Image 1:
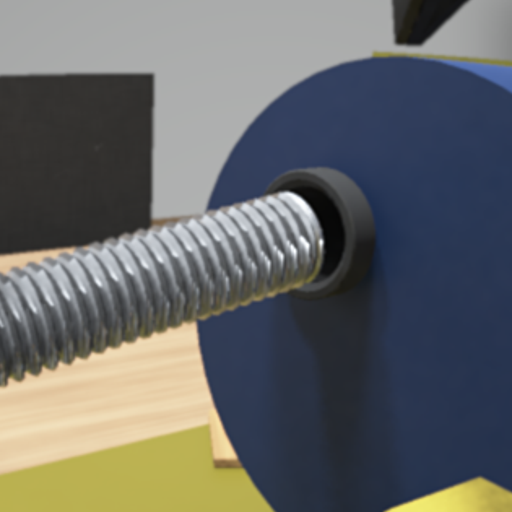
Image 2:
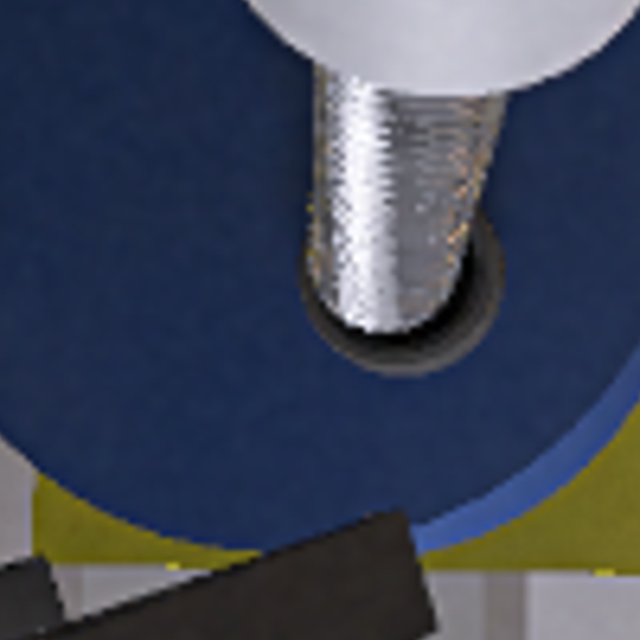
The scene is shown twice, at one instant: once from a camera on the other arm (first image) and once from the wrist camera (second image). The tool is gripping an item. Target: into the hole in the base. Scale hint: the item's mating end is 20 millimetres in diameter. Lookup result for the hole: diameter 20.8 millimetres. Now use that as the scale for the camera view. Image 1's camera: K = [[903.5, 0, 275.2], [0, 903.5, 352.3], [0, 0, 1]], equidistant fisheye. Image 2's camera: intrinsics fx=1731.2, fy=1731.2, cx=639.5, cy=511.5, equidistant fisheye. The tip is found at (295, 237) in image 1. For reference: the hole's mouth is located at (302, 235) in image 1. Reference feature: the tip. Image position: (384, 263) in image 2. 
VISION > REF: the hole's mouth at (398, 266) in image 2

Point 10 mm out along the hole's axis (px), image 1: (269, 241)
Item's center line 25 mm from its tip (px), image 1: (192, 268)
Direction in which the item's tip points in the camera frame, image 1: [0.80, -0.30, 0.51]
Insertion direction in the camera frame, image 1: [0.68, -0.21, 0.70]
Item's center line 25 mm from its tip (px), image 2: (394, 194)
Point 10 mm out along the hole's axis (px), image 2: (387, 253)
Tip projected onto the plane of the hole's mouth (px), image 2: (388, 268)
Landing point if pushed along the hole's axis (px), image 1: (306, 235)
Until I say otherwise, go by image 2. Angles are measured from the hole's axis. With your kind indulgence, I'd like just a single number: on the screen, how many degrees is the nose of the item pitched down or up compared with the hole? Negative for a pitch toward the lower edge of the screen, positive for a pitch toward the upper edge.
-9°
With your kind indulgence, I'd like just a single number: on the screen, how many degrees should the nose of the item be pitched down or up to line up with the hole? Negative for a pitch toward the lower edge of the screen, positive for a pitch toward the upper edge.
+9°
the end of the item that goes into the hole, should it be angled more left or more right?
right
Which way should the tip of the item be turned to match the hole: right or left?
Right
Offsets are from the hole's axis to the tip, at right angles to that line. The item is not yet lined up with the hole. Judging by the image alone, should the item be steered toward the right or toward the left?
Toward the right
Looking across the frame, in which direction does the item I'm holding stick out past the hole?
To the left.
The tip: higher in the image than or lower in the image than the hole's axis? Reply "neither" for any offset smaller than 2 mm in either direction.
neither
